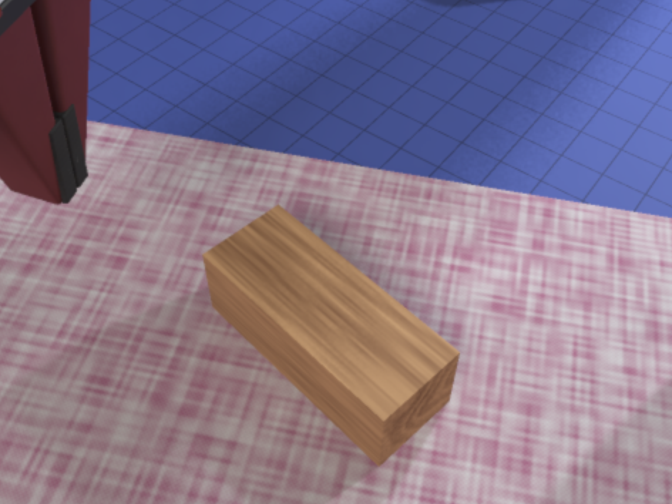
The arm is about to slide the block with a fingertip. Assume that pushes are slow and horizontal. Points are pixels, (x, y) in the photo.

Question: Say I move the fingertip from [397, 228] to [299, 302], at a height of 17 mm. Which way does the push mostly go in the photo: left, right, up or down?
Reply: left

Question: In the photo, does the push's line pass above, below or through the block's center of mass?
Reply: Above it

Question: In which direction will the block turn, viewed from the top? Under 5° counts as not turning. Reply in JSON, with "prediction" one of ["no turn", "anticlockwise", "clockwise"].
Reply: {"prediction": "anticlockwise"}
